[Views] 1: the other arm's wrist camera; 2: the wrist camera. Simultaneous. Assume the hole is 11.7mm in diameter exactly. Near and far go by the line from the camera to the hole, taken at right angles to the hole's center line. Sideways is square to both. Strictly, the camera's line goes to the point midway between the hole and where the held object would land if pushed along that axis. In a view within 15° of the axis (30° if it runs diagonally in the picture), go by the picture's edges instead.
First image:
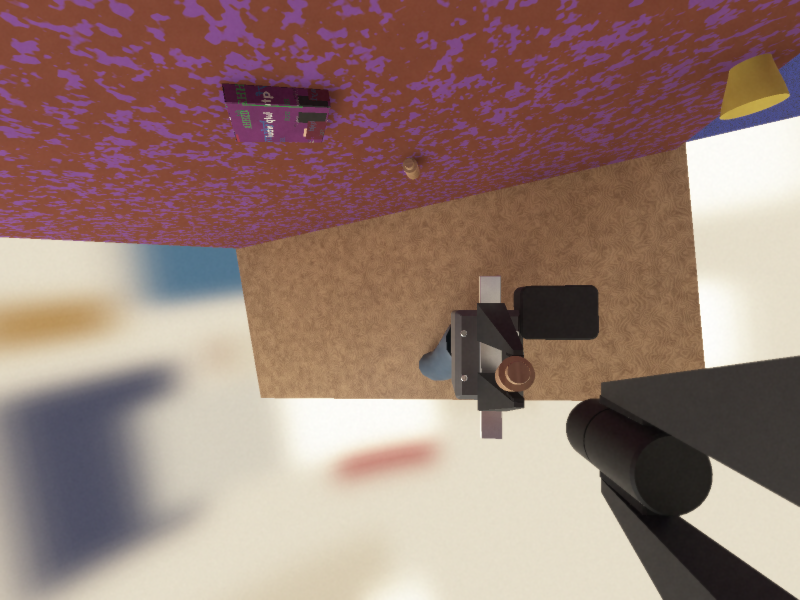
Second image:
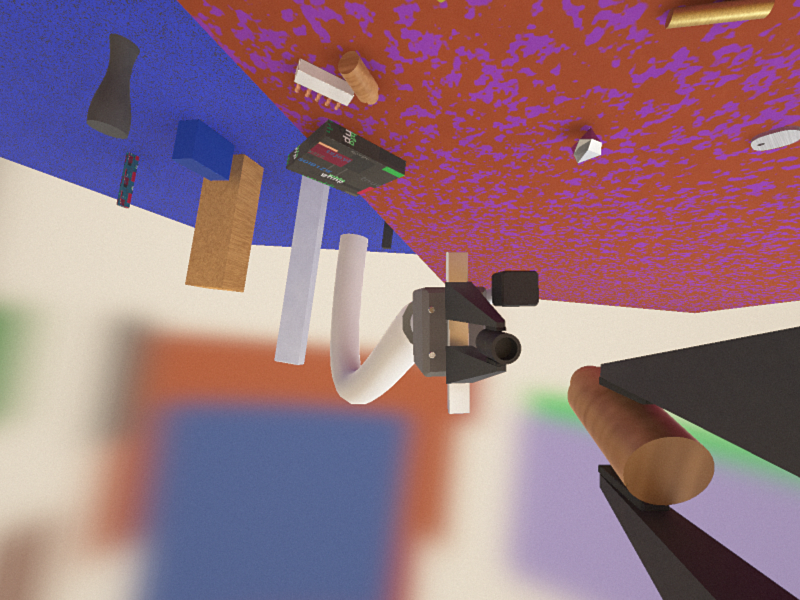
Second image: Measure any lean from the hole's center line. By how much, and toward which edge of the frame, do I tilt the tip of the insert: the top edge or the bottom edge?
18° toward the bottom edge
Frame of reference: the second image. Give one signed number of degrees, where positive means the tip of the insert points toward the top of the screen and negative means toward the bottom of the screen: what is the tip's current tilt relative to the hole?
18
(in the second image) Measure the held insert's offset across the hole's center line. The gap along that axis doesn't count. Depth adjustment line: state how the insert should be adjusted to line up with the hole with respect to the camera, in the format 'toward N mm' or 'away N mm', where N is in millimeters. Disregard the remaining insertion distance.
away 4.2 mm
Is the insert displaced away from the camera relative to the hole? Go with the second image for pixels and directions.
No
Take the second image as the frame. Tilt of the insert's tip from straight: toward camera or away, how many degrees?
Away, 5°
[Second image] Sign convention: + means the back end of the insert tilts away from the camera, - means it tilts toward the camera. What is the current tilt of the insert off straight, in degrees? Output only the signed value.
-5
